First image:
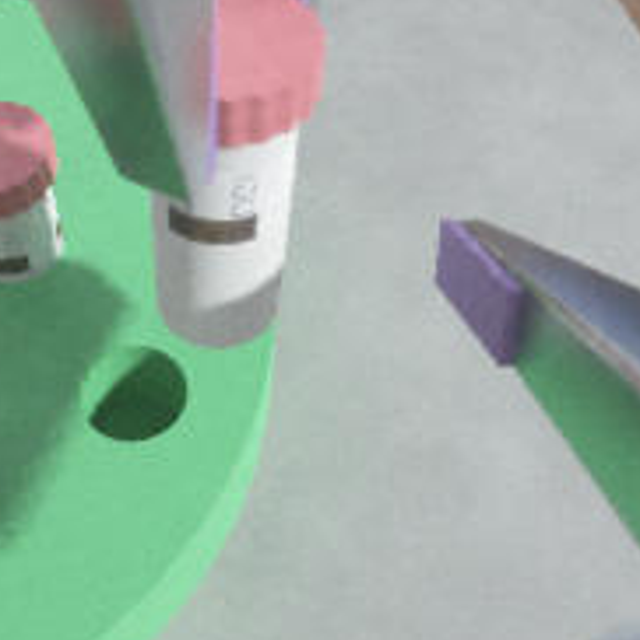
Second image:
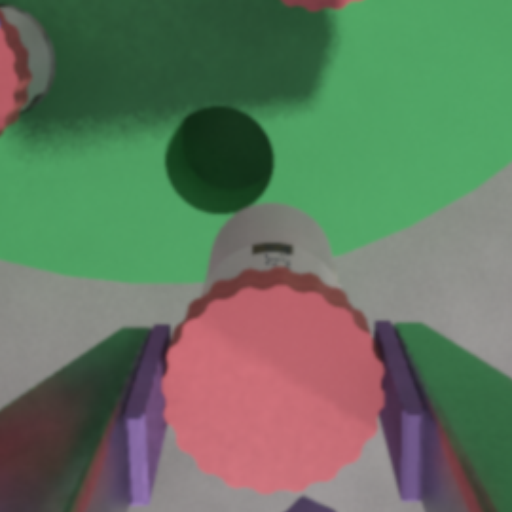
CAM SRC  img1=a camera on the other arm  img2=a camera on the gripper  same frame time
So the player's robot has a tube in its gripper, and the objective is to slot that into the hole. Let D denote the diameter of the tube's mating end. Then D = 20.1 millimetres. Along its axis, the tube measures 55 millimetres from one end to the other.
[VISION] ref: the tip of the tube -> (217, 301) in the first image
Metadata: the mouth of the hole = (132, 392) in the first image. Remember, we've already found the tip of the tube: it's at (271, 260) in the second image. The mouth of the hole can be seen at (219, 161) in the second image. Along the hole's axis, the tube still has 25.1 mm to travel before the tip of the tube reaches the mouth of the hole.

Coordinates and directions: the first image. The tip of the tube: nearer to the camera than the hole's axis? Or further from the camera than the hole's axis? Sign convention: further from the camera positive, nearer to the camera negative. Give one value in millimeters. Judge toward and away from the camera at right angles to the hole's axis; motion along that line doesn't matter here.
2.0
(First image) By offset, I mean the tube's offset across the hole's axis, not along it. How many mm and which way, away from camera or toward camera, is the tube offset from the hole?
2.0 mm away from the camera.
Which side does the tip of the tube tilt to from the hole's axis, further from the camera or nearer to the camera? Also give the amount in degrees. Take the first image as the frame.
nearer, 2°
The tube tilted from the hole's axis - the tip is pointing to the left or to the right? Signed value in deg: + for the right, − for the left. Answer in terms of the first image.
-2
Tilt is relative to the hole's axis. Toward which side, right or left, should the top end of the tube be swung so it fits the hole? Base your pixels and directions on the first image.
left
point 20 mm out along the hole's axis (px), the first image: (122, 337)
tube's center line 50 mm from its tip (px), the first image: (222, 63)
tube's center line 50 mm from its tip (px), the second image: (273, 376)
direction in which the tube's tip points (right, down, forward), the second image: [0.00, -0.26, 0.97]
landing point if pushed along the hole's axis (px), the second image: (277, 225)
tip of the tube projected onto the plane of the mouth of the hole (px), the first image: (219, 374)
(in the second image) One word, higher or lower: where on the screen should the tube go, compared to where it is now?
higher
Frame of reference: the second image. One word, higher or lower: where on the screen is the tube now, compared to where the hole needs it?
lower
